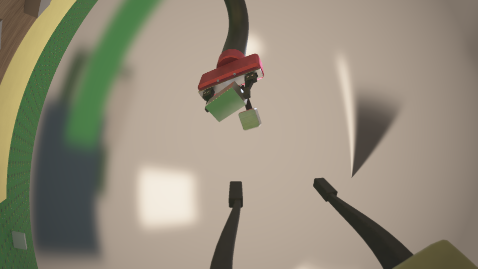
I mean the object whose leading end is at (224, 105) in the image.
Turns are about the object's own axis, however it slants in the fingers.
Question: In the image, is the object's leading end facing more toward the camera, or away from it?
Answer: toward

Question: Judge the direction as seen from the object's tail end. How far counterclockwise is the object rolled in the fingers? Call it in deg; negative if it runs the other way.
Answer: -15
